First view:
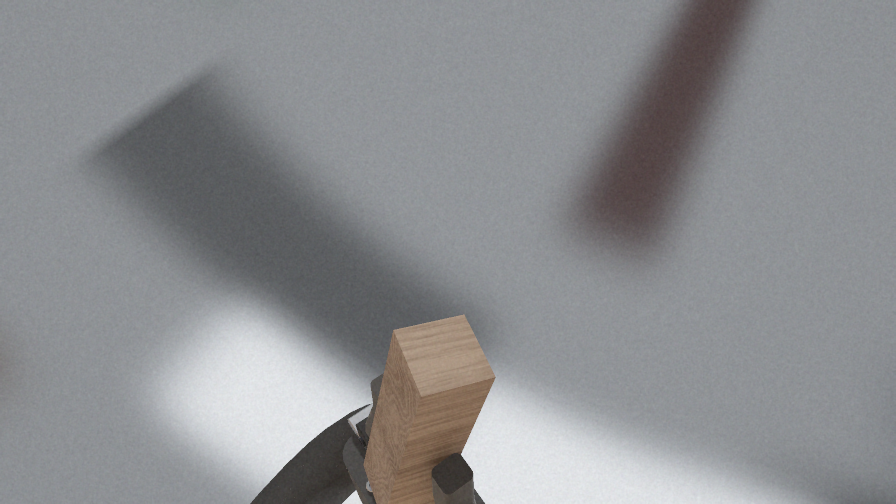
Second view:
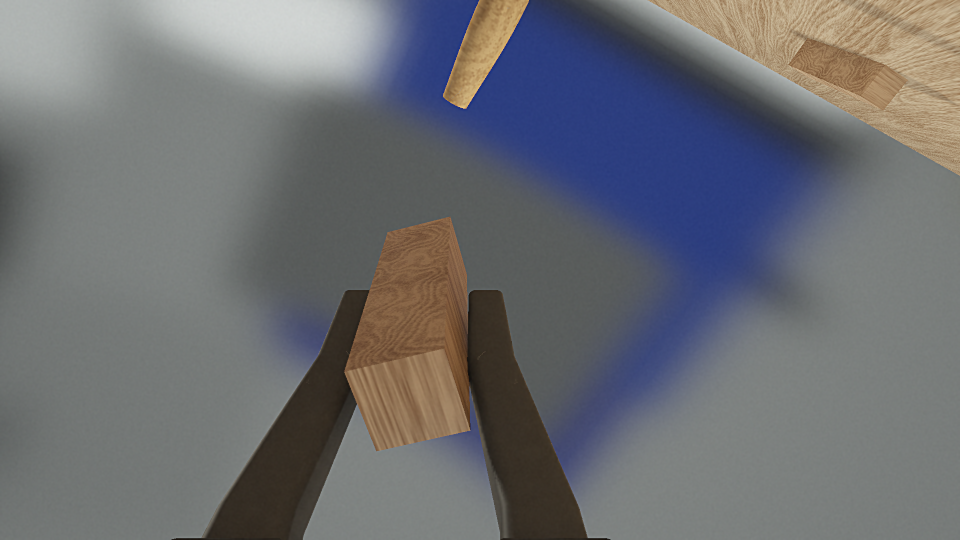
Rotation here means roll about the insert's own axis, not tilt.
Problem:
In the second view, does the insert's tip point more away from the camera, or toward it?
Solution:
Away
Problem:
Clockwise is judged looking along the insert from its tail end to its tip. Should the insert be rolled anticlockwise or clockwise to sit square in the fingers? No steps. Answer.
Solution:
Clockwise
